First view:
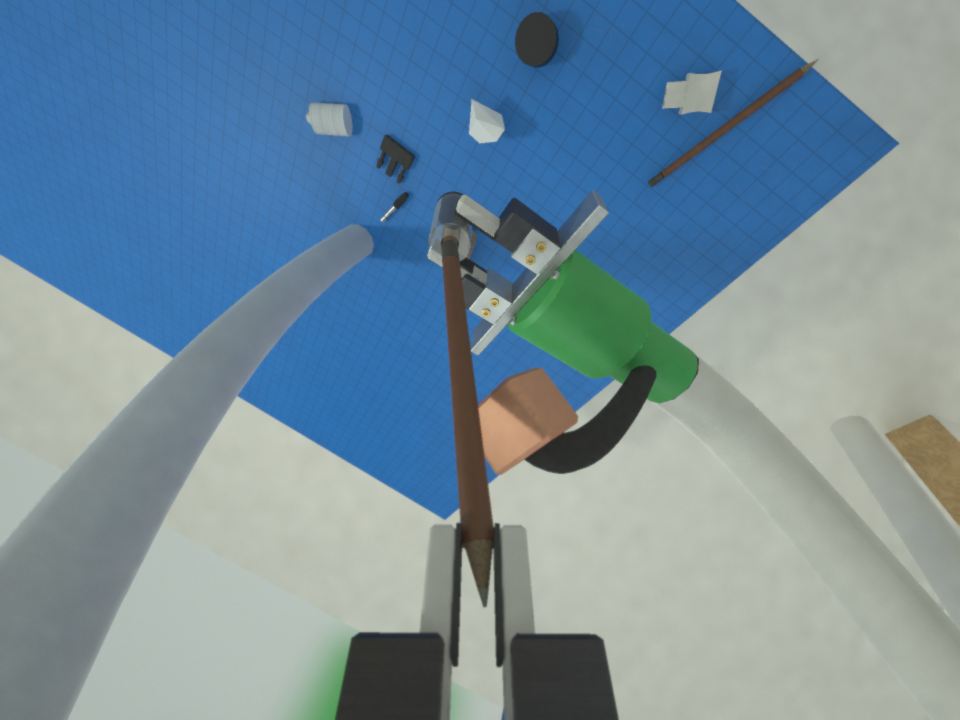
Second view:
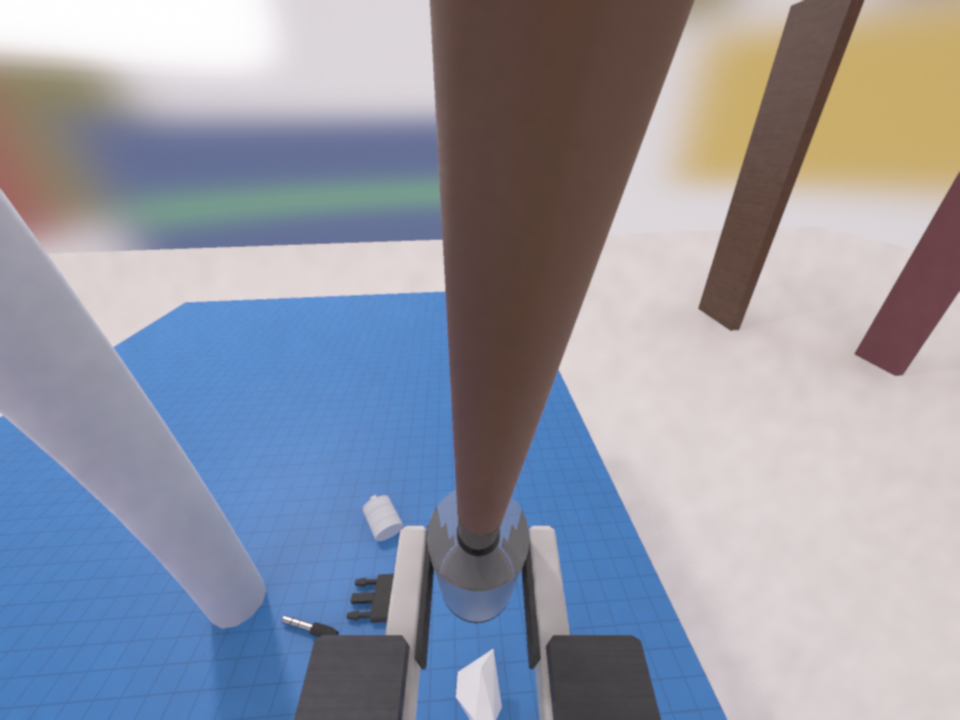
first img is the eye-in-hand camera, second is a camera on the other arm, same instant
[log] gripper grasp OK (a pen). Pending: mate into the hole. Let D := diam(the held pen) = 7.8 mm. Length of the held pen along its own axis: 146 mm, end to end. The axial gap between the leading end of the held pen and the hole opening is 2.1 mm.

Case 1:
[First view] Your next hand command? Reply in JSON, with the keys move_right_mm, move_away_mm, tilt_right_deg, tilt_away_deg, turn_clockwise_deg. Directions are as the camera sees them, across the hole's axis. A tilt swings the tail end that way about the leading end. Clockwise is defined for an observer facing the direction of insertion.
{"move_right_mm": 0.1, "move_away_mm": 0.0, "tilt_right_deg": -7, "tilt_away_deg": -2, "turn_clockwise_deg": 0}
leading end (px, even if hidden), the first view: (449, 246)
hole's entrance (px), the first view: (449, 244)
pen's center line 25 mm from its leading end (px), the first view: (452, 276)
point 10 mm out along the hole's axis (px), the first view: (448, 254)
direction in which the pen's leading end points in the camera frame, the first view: [-0.10, -0.73, 0.68]
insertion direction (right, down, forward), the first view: [0.01, -0.70, 0.71]
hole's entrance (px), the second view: (478, 532)
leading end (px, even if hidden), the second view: (478, 528)
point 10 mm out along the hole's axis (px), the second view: (479, 514)
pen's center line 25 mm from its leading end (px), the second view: (483, 489)
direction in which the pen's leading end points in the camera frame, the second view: [-0.03, 0.57, 0.82]
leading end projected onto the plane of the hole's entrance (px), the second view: (477, 531)
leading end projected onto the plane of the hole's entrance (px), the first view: (449, 244)
